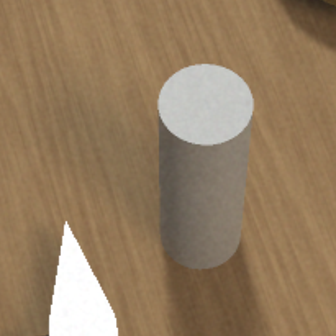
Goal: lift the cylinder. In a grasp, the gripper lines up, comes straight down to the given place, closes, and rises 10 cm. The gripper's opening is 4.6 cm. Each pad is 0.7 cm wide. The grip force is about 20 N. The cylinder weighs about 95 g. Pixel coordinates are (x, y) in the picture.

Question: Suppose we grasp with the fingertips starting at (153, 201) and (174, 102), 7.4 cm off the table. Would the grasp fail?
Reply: Yes
